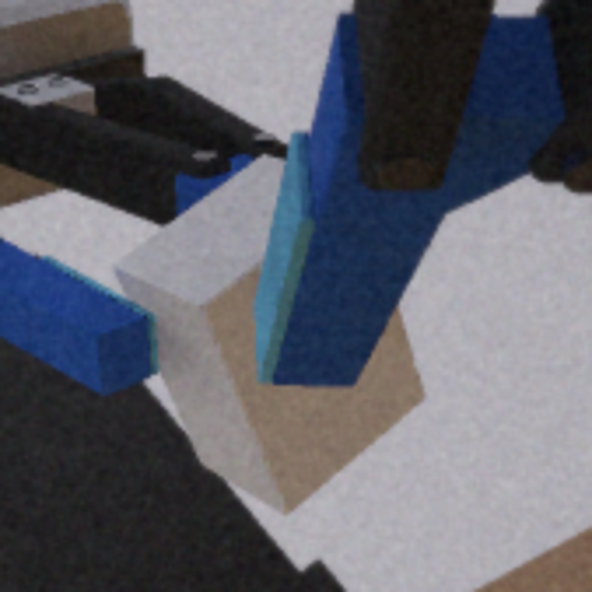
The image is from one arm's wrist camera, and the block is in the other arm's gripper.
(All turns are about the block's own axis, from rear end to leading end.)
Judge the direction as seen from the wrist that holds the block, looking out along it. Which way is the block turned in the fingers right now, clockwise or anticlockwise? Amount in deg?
clockwise, 18°
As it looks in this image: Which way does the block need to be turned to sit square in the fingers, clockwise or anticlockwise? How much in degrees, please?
clockwise, 18°
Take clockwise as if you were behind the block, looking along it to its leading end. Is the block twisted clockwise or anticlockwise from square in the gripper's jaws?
clockwise
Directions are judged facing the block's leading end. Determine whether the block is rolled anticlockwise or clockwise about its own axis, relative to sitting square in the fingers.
anticlockwise
